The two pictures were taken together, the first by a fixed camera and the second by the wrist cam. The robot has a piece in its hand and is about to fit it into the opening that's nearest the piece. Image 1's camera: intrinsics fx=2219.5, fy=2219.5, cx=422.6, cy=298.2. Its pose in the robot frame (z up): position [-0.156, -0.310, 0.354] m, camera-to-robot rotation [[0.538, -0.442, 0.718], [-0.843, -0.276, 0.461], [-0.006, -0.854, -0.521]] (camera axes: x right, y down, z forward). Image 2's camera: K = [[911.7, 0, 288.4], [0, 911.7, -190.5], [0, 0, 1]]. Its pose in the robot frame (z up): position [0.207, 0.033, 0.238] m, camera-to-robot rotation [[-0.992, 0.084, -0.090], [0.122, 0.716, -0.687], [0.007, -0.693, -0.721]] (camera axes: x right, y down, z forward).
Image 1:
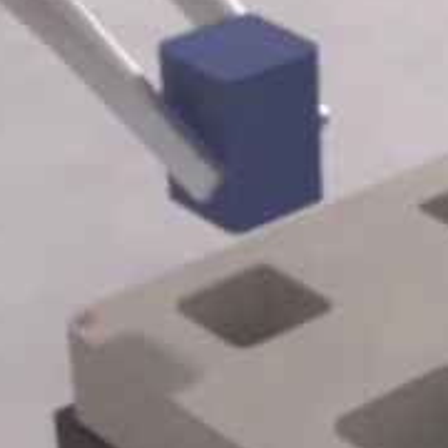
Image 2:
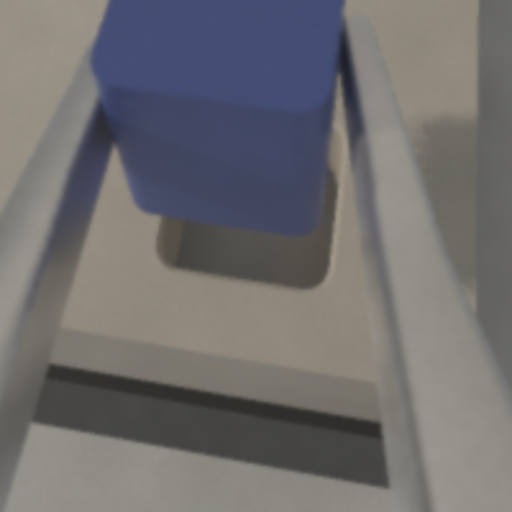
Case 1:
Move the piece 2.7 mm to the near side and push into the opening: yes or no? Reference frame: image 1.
Yes. It's already straight, so go ahead.
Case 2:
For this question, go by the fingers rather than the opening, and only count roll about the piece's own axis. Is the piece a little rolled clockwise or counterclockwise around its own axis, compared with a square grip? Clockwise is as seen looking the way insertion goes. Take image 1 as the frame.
Clockwise
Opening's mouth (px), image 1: (252, 304)
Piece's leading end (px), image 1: (246, 196)
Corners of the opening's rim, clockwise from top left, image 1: (167, 302), (261, 261), (336, 306), (241, 350)
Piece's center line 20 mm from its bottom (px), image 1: (241, 120)
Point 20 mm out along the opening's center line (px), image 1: (248, 231)
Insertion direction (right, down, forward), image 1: [0.01, 0.85, 0.52]
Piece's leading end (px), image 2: (239, 131)
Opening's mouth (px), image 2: (255, 190)
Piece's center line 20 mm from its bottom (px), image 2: (233, 67)
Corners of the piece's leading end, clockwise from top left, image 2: (171, 37), (340, 61), (318, 241), (125, 210)
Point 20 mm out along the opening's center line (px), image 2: (253, 141)
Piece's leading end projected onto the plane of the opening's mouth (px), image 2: (244, 201)
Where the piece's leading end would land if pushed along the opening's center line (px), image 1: (251, 298)
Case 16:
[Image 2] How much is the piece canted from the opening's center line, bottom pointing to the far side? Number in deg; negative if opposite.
0
